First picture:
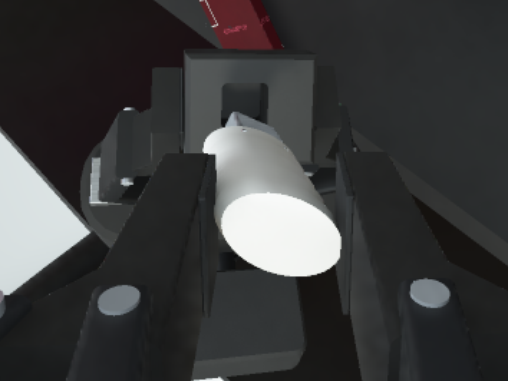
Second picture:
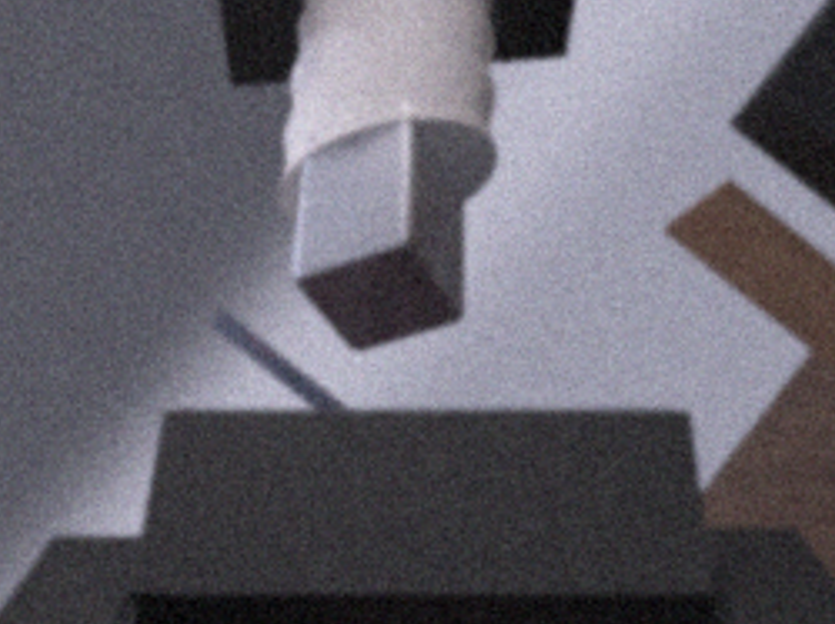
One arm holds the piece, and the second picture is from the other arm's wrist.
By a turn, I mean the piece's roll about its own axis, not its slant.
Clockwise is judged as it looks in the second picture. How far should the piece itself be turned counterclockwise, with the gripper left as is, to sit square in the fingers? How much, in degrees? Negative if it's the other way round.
-27
